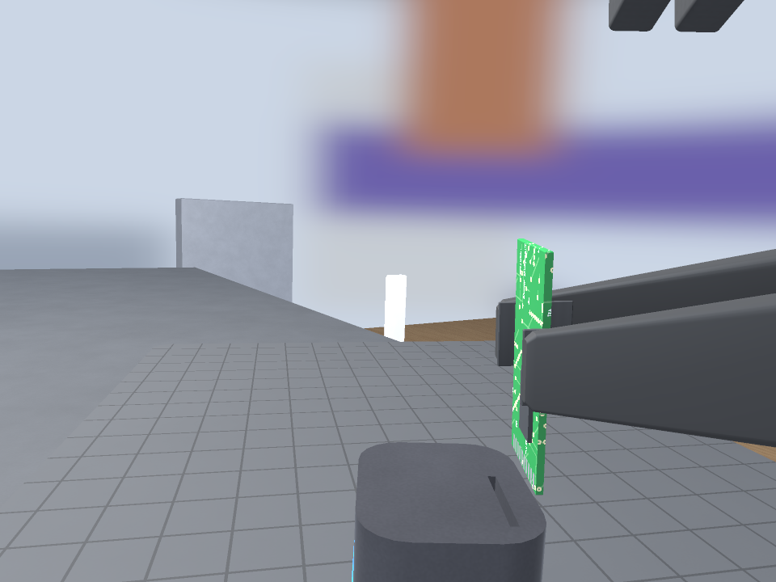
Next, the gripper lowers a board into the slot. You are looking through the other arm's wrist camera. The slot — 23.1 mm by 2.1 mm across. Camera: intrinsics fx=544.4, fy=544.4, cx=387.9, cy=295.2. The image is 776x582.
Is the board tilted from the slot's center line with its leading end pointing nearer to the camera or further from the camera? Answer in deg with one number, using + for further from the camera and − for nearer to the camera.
5
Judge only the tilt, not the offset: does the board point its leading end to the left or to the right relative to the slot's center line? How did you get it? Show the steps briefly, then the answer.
Leading end at [525, 467]
50 mm back along its center line: [533, 253]
If it were straight, that would be at [541, 251]
The difference has a component of 7.9 px to the left
At about 4.8 px/mm, that's 7.9 / 4.8 = 1.6 mm
Its top leans asin(1.6 / 50) = 2° that way, so its leading end points to the right
So: Right
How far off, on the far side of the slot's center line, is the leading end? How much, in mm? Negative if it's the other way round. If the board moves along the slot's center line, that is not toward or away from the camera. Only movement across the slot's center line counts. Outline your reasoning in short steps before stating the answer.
Leading end at [525, 467], slot at [502, 499]
Gap along the axis ≈ 7.4 mm
Pushed straight in, it lands at [523, 498]
Its miss has a component of 4.5 px further from the camera
Scale that way ≈ 2.05 px/mm
Offset = 4.5 / 2.05 = 2.2 mm
So: 2.2
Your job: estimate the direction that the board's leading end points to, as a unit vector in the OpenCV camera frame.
[0.02, 0.98, 0.21]
